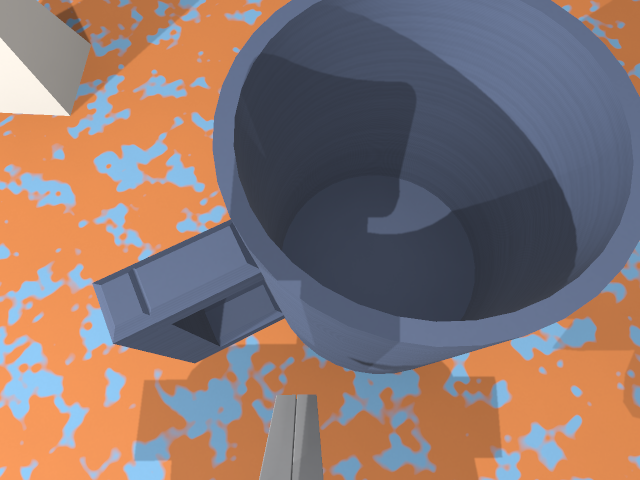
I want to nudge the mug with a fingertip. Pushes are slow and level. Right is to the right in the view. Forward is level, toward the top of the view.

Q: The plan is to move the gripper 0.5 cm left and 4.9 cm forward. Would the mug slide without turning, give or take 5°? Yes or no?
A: No

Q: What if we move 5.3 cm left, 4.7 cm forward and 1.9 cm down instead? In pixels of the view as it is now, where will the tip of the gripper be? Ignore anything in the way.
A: [126, 245]

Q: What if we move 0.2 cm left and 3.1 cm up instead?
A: [275, 427]

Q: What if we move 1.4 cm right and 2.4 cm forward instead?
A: [359, 310]

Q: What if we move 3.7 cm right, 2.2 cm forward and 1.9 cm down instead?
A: [435, 328]

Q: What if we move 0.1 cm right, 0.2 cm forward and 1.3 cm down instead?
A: [304, 408]

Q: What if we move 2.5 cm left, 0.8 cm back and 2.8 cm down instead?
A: [211, 443]

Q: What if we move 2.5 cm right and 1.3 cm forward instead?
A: [405, 356]
